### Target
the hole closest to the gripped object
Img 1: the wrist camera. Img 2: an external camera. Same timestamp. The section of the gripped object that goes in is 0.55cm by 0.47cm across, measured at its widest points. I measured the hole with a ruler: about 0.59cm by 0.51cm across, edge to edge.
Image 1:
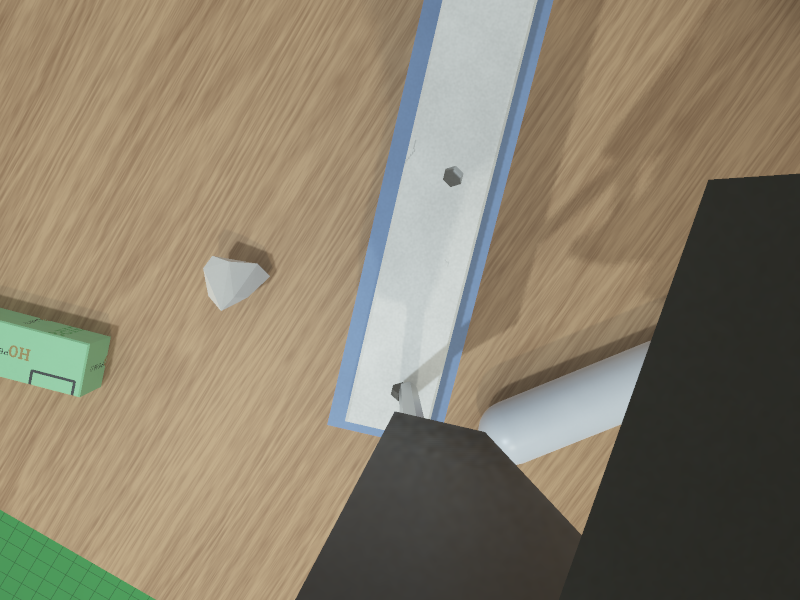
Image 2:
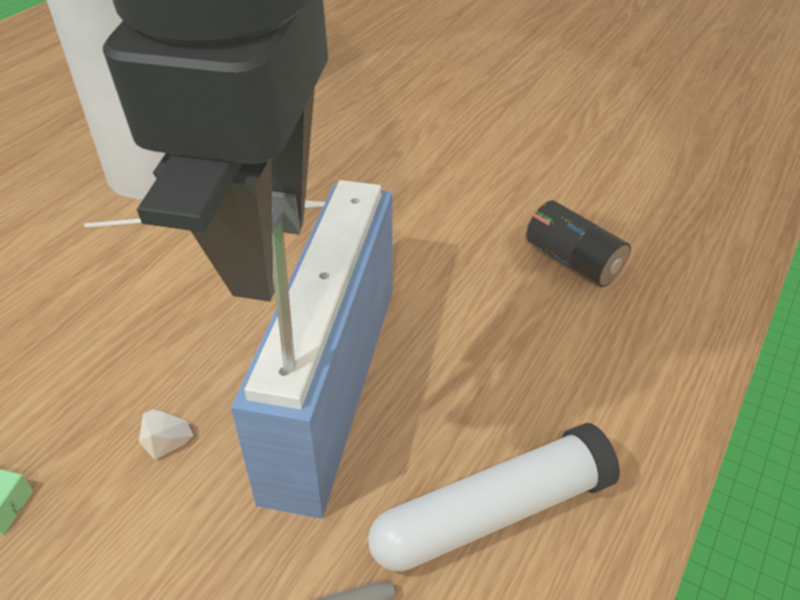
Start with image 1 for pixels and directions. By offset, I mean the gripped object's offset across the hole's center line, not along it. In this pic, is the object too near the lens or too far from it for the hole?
Too near

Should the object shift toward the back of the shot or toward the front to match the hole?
Toward the back

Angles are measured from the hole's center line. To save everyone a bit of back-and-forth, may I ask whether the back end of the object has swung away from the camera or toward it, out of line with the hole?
Toward

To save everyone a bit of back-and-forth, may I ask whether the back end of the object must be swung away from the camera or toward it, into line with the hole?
Away

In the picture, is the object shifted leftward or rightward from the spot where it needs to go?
It's shifted rightward.
